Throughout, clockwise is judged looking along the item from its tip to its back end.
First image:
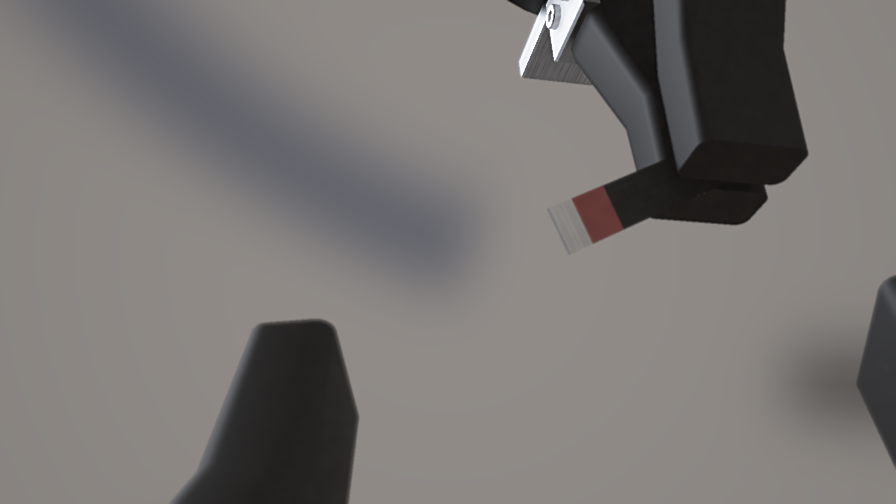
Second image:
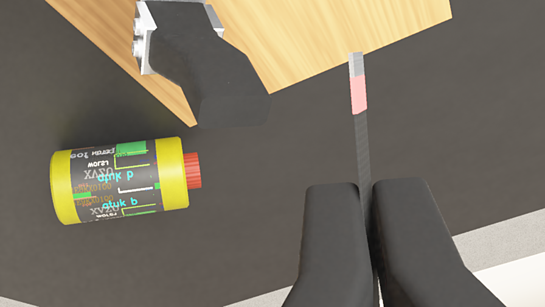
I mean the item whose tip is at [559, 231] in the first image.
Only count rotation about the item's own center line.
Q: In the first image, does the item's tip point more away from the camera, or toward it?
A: toward

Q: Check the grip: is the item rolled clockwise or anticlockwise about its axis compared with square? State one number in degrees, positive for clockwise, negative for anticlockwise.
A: 18
